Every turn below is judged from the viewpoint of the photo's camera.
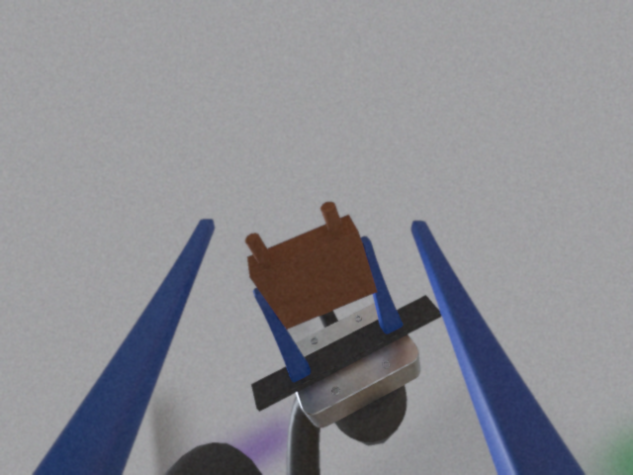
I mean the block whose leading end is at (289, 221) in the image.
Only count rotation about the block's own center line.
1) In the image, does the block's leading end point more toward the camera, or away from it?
toward

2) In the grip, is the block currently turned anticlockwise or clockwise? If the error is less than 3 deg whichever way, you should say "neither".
clockwise
